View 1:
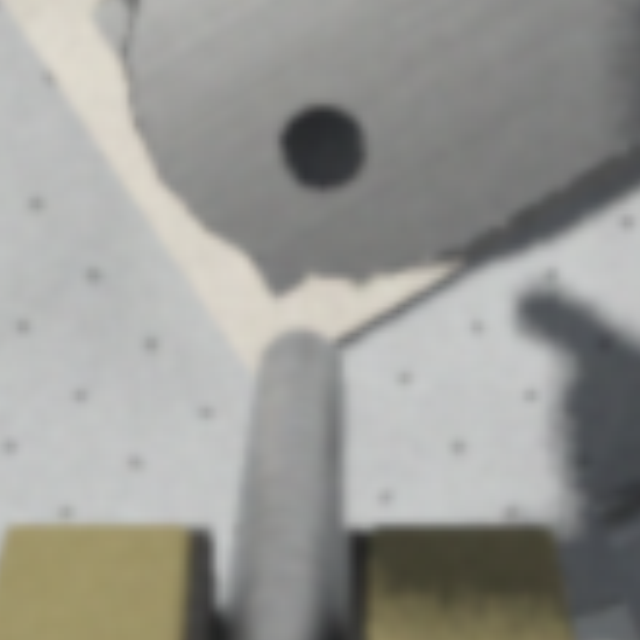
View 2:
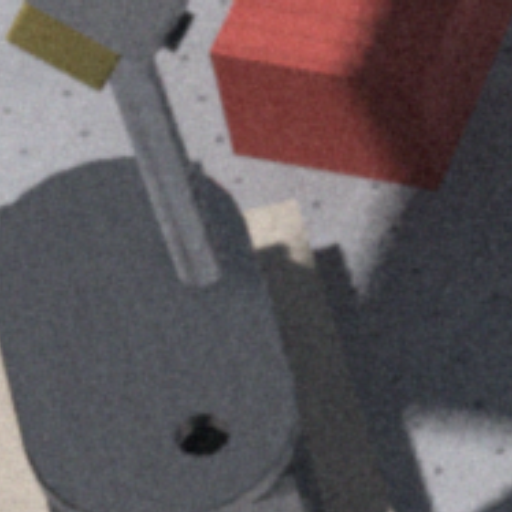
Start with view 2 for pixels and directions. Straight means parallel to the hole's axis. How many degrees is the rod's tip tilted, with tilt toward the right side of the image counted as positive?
4°
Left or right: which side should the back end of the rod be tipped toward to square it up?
Right
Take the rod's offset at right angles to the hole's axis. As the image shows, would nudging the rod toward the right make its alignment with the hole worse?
Yes
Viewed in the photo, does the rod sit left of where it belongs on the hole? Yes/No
No
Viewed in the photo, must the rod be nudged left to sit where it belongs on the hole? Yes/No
Yes
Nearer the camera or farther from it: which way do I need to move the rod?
Farther from it.
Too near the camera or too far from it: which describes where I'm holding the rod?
Too near the camera.
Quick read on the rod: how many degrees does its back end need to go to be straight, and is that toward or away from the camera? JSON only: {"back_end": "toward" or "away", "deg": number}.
{"back_end": "toward", "deg": 3}
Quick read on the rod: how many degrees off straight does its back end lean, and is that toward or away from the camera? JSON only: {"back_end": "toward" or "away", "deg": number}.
{"back_end": "away", "deg": 3}
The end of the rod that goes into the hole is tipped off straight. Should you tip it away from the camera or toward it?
away
